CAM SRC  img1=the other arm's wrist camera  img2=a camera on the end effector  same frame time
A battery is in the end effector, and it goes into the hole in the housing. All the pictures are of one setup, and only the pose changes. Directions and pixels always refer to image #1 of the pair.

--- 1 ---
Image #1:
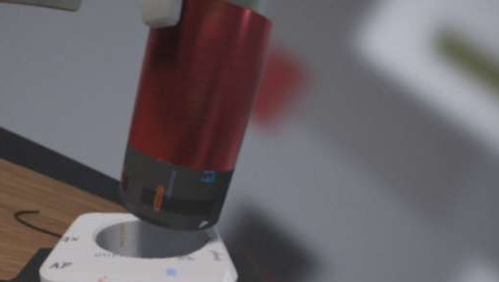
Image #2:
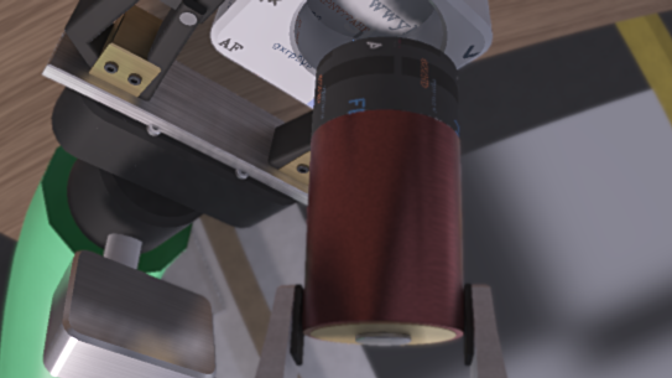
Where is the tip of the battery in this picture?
[168, 204]

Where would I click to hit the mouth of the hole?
[150, 234]

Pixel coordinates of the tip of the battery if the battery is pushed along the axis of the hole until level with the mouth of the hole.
[167, 233]

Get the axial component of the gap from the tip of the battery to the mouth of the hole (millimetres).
9.7 mm

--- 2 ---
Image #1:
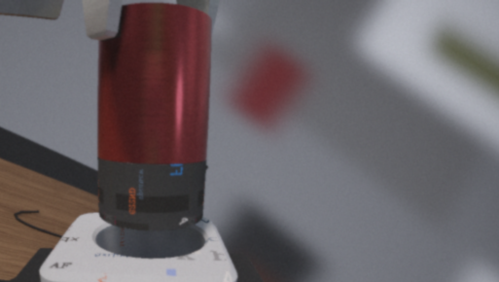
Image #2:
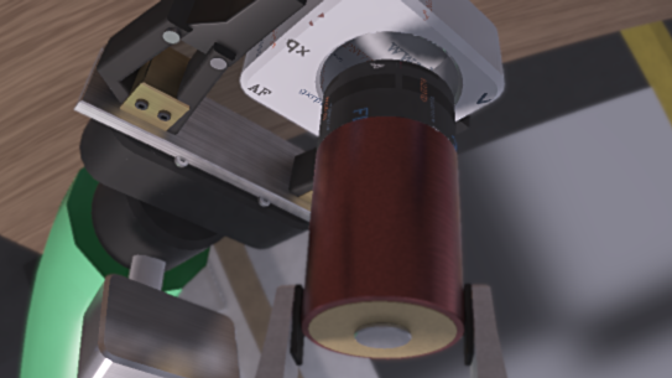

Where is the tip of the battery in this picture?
[150, 213]

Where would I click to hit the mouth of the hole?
[150, 234]

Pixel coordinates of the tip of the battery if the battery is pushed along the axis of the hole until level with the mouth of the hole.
[150, 234]

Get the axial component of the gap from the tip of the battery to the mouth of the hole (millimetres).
6.9 mm

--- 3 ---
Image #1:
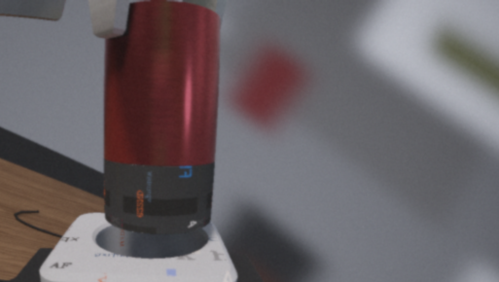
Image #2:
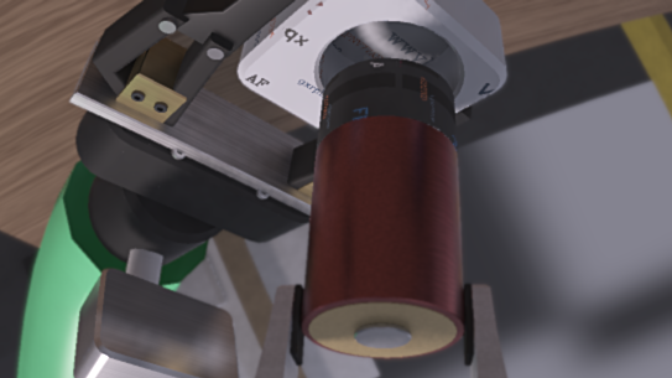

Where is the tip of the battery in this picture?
[157, 216]

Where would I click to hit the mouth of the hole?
[150, 234]

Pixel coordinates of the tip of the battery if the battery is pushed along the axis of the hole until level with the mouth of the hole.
[157, 236]

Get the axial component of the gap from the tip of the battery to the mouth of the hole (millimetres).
6.8 mm

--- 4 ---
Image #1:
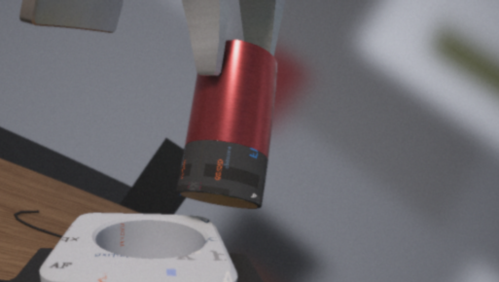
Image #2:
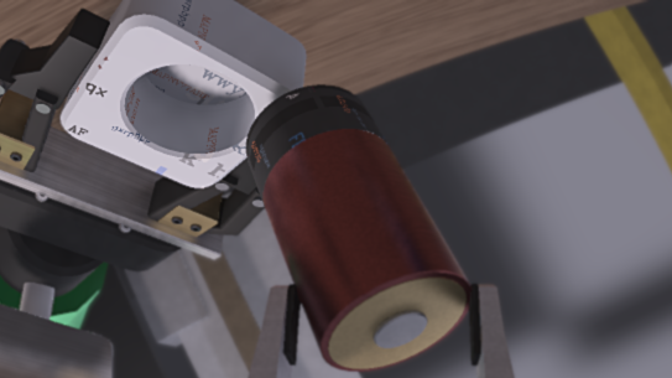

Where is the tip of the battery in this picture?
[218, 200]

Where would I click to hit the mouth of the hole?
[150, 234]

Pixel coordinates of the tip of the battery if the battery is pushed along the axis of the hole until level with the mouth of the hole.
[217, 217]

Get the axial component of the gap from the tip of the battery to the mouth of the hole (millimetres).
6.7 mm

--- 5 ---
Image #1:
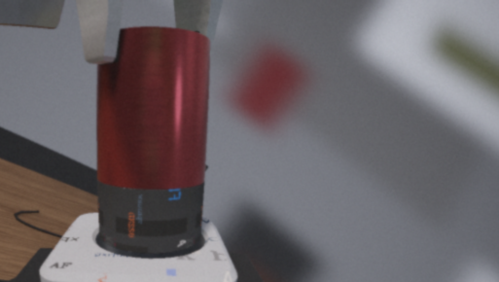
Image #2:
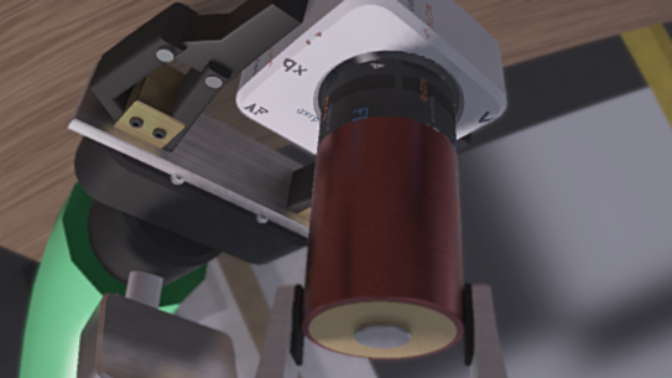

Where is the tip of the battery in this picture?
[149, 233]

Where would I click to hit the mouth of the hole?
[150, 234]

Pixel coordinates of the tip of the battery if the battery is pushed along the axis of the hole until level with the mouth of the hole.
[149, 234]

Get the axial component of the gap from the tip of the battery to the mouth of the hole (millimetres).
0.2 mm

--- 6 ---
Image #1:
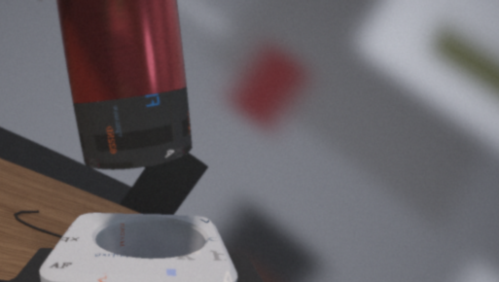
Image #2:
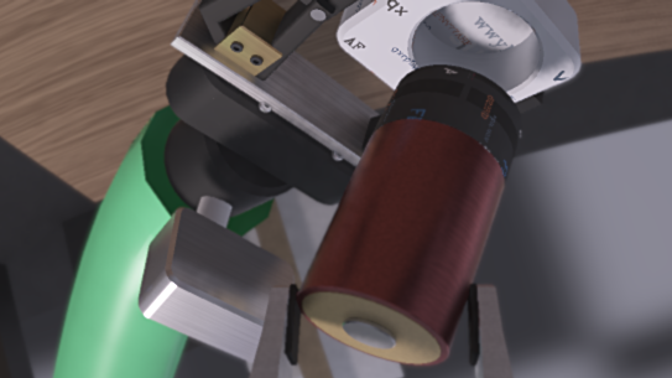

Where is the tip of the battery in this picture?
[137, 152]

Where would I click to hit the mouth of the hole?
[150, 234]

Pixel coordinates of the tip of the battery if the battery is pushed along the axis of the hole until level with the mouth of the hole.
[137, 234]

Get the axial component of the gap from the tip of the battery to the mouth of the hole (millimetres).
26.4 mm
